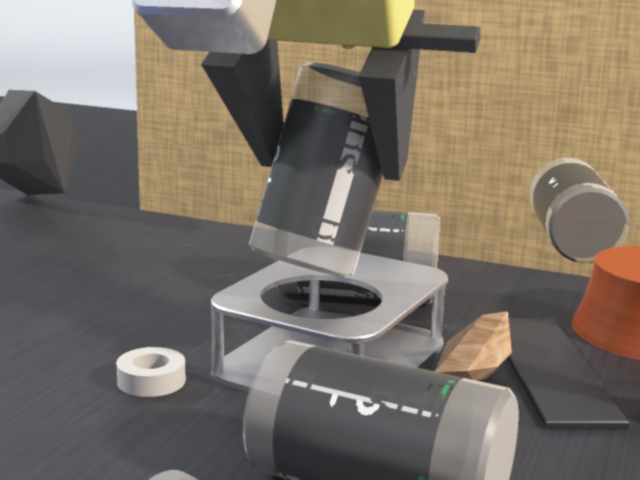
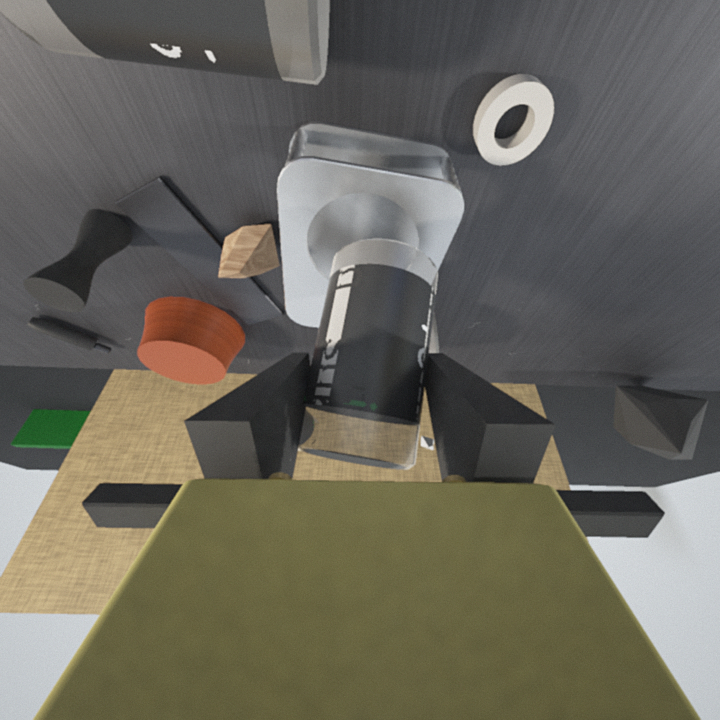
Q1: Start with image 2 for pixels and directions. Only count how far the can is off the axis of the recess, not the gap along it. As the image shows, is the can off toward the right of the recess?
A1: Yes
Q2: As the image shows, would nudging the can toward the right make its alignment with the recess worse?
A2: Yes
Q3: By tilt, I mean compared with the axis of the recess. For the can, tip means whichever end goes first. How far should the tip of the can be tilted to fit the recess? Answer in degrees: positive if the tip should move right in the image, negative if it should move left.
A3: -9°
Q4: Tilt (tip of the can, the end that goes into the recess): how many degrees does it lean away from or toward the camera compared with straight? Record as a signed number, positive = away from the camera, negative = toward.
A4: -19°
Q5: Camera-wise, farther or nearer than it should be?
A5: Farther
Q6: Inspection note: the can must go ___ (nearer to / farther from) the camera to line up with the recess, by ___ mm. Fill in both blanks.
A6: Nearer to, 1 mm
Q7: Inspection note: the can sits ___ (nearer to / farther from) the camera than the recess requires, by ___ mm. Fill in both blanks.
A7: Farther from, 1 mm
